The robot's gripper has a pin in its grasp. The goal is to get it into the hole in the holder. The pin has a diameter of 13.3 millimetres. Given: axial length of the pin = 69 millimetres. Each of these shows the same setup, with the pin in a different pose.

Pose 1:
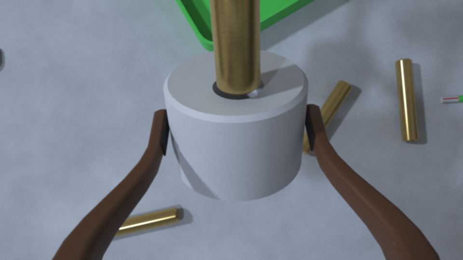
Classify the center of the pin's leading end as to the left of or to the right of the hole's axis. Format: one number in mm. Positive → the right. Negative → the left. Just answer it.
0.1
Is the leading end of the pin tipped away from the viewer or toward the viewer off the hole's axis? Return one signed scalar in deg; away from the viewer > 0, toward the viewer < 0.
0
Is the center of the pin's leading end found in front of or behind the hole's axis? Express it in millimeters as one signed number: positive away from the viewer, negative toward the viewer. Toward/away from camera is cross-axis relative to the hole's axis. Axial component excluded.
-3.3
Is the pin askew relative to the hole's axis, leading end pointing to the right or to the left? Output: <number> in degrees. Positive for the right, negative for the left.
1
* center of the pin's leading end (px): (238, 85)
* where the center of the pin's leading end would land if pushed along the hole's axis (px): (238, 91)

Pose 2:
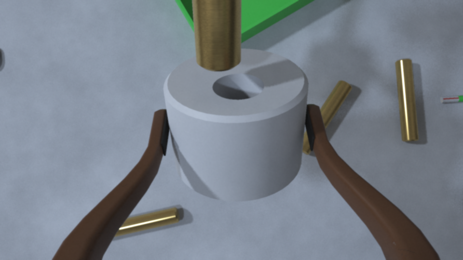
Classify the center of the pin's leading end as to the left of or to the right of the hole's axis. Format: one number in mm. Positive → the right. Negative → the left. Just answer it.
-5.6
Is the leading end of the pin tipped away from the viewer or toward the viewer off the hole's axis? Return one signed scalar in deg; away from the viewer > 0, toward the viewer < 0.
0
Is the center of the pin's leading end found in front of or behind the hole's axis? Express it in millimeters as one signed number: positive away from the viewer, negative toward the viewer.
-1.1
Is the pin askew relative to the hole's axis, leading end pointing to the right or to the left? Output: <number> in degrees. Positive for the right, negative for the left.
-2
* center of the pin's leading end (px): (218, 62)
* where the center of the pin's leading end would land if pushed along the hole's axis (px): (220, 88)

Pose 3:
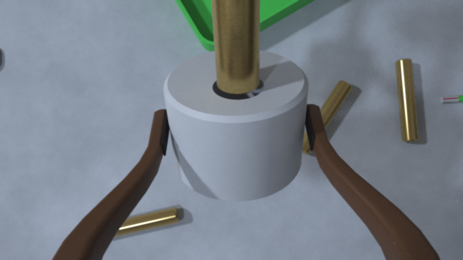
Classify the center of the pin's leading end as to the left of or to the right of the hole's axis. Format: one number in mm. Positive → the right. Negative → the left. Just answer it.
0.0
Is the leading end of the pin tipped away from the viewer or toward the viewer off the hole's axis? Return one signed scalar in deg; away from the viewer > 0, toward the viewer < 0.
0
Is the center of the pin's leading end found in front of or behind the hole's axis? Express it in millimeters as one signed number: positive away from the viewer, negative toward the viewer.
0.0
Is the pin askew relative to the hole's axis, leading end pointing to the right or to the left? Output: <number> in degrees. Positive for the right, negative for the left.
0
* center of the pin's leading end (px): (238, 85)
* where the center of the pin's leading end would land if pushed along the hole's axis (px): (238, 86)

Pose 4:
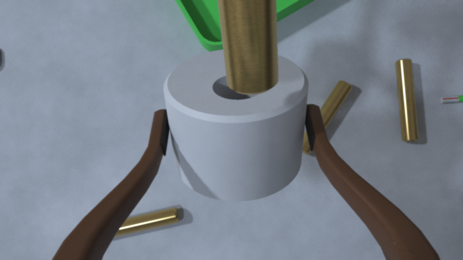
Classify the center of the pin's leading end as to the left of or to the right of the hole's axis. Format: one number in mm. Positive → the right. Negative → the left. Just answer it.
4.1
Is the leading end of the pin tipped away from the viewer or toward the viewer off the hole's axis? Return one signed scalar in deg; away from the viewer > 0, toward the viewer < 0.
-2
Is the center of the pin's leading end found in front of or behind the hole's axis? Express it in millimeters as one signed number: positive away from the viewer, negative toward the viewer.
-18.2
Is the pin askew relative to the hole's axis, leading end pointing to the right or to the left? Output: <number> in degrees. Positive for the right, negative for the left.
3
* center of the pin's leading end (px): (252, 83)
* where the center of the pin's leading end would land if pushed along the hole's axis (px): (253, 119)

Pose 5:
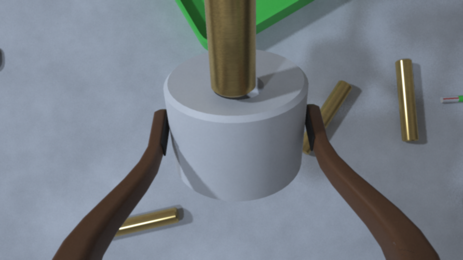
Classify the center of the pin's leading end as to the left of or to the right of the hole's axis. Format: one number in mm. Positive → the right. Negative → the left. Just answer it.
-1.5
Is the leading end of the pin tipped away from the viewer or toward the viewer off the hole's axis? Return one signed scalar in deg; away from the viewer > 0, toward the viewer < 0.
0
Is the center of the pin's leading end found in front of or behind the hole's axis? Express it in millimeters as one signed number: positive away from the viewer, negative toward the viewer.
-6.0
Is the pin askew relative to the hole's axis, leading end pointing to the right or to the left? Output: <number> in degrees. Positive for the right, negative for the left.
0
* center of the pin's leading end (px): (233, 87)
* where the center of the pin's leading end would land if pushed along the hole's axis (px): (233, 96)

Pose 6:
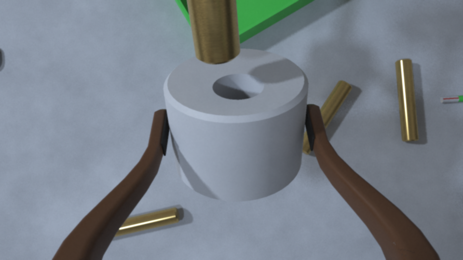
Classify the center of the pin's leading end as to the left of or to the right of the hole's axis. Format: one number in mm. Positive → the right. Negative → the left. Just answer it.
-5.6
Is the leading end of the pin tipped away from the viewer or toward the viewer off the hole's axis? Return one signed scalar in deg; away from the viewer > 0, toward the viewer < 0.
0
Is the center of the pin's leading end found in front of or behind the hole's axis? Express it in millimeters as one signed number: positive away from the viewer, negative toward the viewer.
-0.3
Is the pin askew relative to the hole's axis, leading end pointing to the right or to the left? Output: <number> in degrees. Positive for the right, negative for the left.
3
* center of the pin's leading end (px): (218, 55)
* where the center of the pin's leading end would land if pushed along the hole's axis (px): (220, 87)

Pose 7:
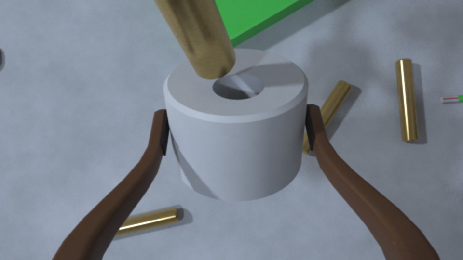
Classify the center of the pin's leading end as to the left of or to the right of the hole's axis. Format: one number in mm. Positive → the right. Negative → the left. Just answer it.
-6.7
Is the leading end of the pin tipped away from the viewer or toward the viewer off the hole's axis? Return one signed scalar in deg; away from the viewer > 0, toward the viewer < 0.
29
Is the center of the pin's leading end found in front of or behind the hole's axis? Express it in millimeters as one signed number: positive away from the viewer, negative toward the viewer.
0.6
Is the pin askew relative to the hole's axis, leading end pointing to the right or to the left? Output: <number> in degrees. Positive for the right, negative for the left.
12
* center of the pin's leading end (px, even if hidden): (215, 62)
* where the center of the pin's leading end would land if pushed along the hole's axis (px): (216, 86)

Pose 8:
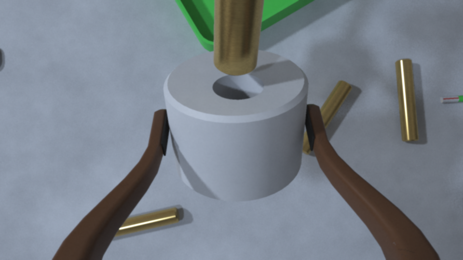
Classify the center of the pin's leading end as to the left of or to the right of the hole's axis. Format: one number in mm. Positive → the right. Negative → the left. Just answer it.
-0.8
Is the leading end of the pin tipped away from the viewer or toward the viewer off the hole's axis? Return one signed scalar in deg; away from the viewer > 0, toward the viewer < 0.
10
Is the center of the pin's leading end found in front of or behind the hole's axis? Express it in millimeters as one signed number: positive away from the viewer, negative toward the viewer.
2.0
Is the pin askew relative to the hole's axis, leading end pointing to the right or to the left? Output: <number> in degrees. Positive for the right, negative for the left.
-5
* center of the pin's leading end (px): (235, 64)
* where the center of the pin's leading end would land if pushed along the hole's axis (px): (235, 82)
